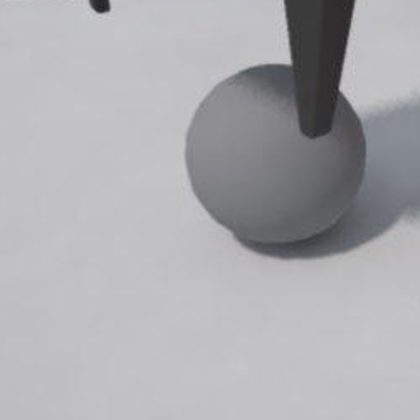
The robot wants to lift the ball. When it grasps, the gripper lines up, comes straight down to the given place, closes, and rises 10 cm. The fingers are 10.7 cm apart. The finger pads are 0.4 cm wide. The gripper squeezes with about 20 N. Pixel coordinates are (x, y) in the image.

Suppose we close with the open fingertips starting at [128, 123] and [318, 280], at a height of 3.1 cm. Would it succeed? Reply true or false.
false
